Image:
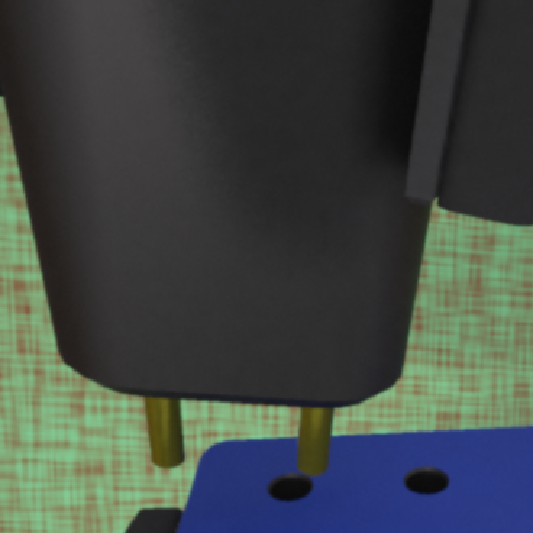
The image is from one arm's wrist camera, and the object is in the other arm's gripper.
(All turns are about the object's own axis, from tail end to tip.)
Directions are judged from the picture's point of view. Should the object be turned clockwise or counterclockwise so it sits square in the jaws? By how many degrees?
Clockwise, 21°
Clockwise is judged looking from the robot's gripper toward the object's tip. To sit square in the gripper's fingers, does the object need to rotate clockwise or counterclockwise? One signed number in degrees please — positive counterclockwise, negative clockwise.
-21
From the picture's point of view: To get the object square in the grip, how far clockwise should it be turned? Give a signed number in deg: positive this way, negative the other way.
+21
